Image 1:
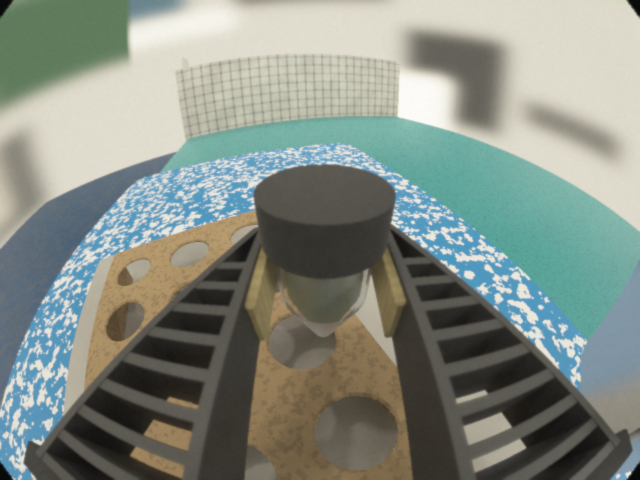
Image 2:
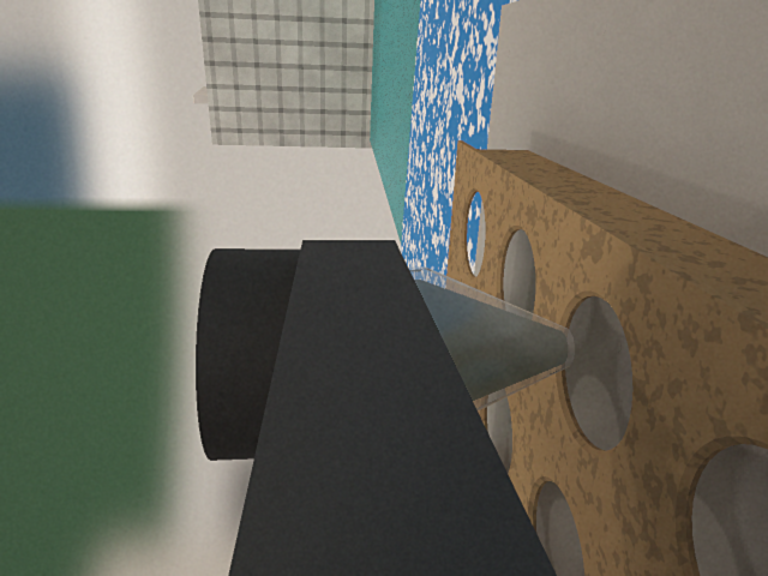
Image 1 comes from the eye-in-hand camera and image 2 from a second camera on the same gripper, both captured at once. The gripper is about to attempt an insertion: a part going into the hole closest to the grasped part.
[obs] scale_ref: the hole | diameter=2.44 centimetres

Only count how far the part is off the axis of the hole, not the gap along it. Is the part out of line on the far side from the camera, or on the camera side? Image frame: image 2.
On the camera side, 7 mm.
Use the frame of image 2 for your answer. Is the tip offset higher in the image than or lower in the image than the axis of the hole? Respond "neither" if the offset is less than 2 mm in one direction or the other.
Higher
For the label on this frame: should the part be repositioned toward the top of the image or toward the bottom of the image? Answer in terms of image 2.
Bottom
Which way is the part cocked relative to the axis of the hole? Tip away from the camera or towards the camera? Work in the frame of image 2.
Away
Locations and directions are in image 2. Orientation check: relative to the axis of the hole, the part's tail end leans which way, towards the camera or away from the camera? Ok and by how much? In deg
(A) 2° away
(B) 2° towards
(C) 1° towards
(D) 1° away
B
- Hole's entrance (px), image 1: (301, 338)
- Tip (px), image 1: (323, 329)
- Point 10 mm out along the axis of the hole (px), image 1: (299, 322)
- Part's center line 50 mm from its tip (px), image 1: (324, 186)
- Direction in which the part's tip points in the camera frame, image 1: [0.00, 0.81, 0.59]
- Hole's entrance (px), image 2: (588, 371)
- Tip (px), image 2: (565, 347)
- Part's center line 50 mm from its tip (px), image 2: (216, 352)
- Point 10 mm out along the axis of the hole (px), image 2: (527, 373)
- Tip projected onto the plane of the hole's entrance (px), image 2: (607, 346)
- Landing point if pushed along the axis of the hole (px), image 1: (323, 339)
